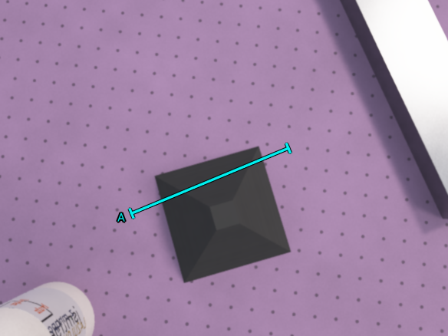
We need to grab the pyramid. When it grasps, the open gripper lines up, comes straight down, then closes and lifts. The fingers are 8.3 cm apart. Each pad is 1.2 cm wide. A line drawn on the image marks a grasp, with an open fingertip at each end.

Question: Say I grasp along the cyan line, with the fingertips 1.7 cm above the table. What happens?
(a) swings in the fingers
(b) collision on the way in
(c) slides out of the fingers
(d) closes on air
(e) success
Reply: c
